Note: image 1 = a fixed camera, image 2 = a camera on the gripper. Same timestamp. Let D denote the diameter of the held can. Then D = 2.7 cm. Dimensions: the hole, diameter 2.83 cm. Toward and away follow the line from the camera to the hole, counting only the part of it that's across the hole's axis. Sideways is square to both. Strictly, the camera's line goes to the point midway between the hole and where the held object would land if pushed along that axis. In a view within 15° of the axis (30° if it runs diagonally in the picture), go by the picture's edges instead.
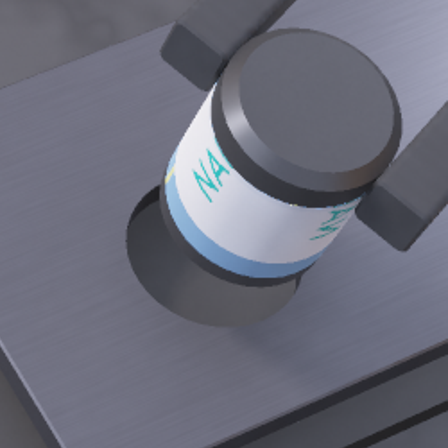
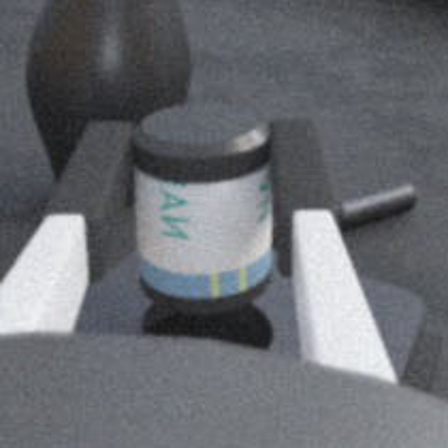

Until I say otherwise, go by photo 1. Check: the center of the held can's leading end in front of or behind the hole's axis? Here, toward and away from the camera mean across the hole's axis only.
Behind
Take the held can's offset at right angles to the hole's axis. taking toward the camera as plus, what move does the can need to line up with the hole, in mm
+1.0 mm
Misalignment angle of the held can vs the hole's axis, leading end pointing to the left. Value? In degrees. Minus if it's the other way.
7
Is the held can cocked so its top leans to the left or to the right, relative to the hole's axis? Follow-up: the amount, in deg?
Right, 7°
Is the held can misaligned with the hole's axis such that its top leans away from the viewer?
No
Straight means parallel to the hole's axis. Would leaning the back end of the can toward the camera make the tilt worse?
Yes
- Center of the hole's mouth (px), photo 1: (214, 248)
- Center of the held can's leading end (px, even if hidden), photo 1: (240, 213)
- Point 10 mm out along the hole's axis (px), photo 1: (227, 215)
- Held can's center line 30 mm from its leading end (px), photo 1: (302, 121)
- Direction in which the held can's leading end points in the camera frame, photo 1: [-0.14, 0.53, 0.84]
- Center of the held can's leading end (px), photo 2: (205, 285)
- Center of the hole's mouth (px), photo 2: (207, 326)
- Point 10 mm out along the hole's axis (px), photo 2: (212, 284)
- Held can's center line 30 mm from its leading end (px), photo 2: (201, 151)
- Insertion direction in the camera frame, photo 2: [-0.12, 0.96, 0.27]
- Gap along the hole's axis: 10.5 mm
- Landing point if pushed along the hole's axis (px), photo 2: (200, 329)
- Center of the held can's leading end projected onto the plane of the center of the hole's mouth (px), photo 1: (227, 248)
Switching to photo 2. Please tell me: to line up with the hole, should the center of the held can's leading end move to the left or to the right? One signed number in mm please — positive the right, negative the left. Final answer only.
1.4
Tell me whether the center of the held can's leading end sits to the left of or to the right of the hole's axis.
Left
